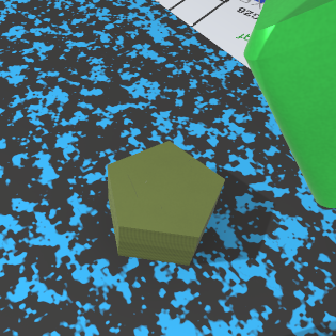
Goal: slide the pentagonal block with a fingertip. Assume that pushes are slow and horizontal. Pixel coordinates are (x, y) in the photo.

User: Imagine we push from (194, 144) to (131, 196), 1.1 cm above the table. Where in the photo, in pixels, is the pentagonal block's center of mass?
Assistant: (160, 204)

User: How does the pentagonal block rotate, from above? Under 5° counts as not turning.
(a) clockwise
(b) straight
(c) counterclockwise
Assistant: c
